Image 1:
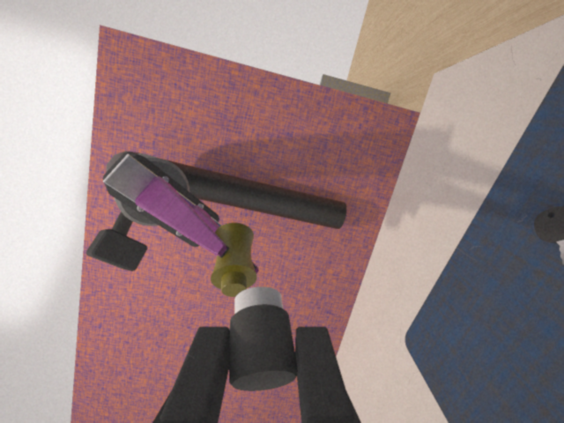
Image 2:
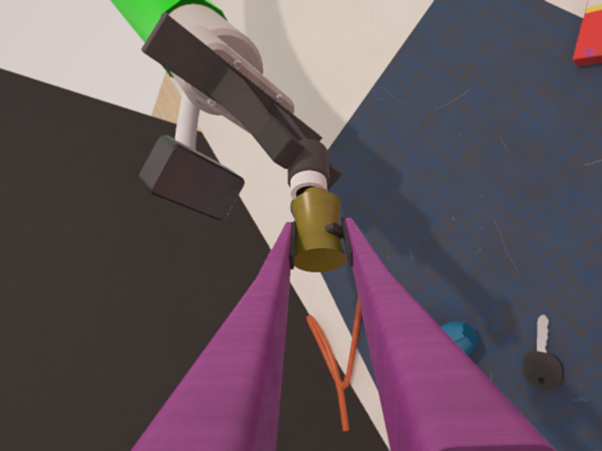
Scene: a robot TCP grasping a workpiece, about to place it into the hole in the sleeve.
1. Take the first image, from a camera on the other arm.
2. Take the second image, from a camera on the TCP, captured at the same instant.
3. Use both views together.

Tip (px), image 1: [234, 290]
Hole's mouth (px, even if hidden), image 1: [258, 299]
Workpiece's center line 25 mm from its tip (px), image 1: [234, 242]
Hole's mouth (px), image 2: [308, 193]
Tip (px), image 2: [315, 194]
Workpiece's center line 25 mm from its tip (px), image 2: [318, 251]
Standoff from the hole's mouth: 10.5 mm
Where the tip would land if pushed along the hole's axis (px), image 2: [314, 173]
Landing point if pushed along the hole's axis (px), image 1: [234, 316]
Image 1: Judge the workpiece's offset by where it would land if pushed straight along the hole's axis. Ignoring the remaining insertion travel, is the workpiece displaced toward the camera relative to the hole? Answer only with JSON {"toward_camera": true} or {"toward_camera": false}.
{"toward_camera": false}
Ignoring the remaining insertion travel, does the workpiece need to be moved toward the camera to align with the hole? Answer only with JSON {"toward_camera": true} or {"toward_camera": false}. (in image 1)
{"toward_camera": true}
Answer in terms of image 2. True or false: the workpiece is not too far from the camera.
True
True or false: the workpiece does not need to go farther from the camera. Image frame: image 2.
False
